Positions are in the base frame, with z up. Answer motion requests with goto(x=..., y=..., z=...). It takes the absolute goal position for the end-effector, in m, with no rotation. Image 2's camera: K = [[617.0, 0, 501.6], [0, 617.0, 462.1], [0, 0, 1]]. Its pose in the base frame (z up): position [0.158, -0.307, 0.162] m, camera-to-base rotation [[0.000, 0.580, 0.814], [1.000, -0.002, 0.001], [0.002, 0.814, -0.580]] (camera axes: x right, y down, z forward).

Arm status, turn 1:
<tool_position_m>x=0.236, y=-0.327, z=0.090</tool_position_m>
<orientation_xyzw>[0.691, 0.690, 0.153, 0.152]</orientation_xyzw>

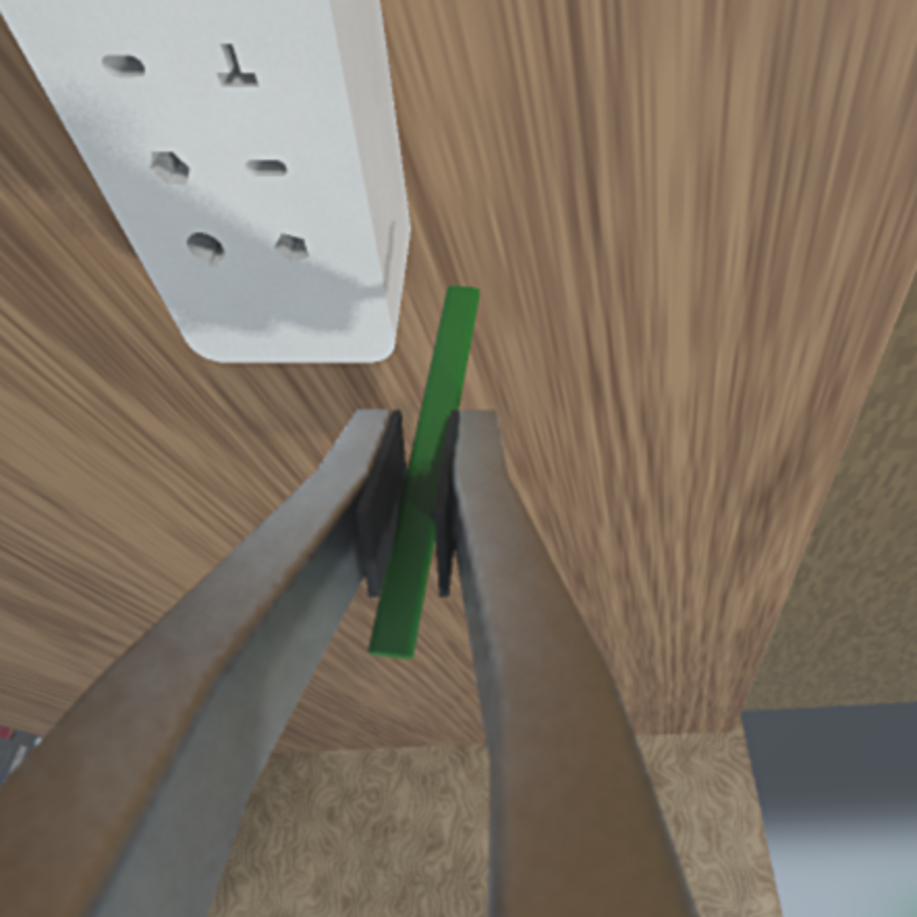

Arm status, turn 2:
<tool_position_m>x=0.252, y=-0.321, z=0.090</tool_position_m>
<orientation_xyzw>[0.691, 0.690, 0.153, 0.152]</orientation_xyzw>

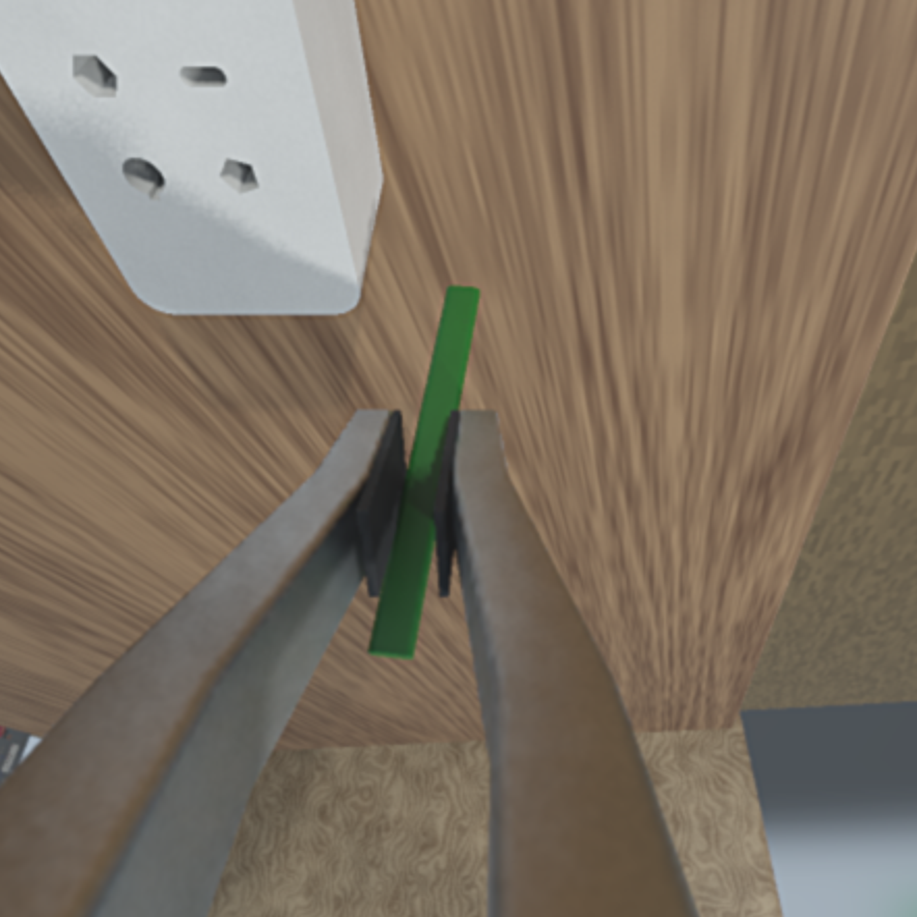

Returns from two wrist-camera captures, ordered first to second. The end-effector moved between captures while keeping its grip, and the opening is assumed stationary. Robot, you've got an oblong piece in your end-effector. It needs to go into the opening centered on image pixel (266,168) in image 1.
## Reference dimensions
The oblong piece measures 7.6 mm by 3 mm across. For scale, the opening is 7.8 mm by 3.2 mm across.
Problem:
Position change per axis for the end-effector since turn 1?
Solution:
x=0.016, y=0.006, z=0.000

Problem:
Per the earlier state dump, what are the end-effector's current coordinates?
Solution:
x=0.252, y=-0.321, z=0.090
